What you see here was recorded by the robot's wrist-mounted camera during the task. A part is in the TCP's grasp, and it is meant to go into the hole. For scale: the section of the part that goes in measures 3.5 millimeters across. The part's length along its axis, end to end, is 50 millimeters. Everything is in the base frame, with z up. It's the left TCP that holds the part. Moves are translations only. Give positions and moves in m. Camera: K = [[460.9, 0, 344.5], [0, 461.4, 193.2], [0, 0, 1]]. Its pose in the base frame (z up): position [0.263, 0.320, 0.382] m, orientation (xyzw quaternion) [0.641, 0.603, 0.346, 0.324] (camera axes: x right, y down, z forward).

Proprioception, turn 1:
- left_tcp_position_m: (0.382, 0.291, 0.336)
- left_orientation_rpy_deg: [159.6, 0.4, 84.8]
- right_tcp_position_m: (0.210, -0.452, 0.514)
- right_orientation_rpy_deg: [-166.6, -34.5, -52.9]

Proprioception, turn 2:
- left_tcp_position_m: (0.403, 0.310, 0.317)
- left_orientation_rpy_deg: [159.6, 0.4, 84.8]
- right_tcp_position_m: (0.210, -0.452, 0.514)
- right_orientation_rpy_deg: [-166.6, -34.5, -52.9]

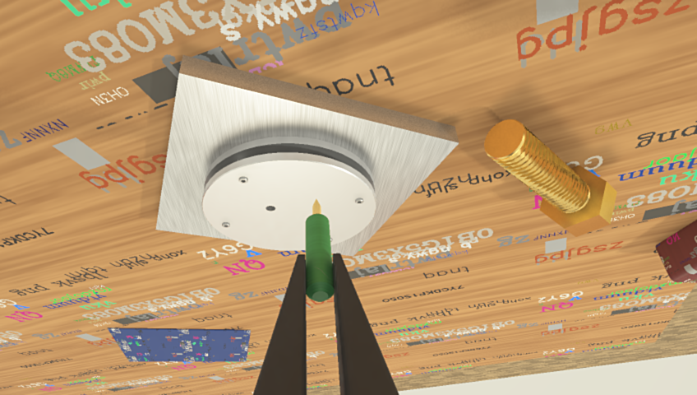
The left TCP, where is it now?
(0.403, 0.310, 0.317)
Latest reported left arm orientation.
[159.6, 0.4, 84.8]
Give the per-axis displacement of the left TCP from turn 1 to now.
(0.021, 0.019, -0.019)
